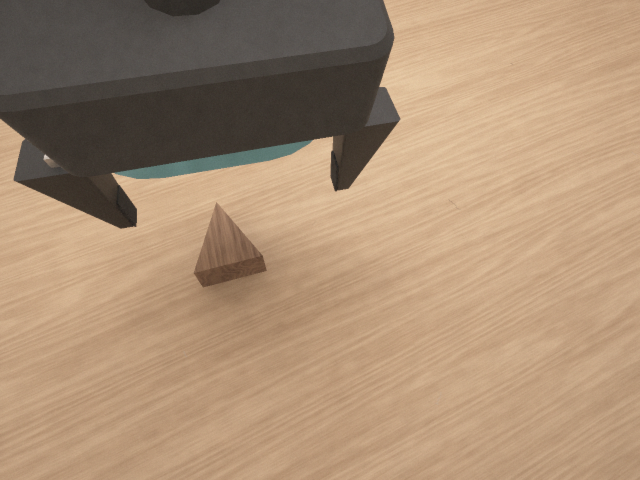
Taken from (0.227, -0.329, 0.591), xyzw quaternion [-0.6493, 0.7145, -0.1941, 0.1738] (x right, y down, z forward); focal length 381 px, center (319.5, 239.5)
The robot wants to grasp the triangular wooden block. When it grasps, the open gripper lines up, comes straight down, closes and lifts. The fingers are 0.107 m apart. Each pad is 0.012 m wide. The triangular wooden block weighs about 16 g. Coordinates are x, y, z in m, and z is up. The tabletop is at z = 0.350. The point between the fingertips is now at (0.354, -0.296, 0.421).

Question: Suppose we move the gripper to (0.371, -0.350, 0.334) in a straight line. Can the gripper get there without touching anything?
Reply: No
